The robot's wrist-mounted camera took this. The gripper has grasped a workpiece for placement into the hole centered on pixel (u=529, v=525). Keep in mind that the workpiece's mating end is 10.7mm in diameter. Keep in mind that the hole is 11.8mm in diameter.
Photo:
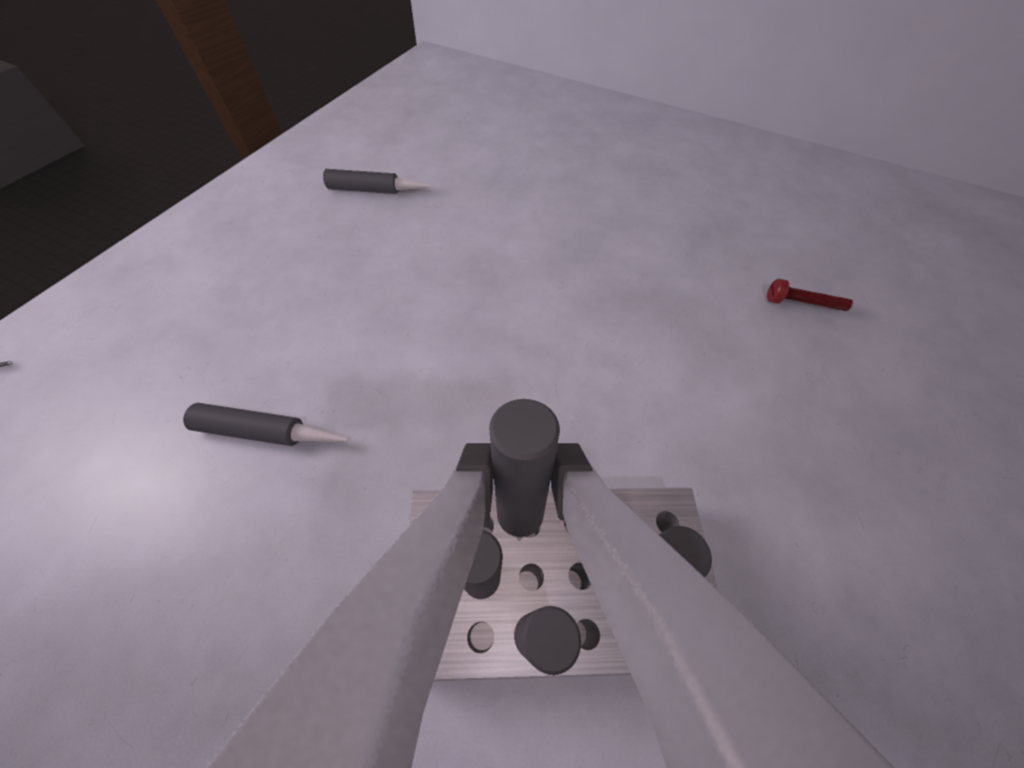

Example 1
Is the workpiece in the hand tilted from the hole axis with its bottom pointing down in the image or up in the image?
Down

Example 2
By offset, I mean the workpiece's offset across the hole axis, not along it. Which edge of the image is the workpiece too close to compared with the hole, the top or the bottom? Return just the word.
bottom
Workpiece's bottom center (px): (519, 538)
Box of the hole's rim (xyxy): [517, 513, 541, 537]
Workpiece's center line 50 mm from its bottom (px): (521, 496)
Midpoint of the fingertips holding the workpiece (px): (522, 466)
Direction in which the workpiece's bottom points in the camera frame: [0.00, 0.59, 0.81]

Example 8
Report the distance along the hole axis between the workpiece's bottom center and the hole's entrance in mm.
Can't tell exactly when looking along the axis: about 1 to 23 mm. A look from the side would help.
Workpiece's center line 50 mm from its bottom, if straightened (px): (526, 510)
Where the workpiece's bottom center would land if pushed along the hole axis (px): (517, 546)
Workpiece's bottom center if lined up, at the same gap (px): (532, 516)
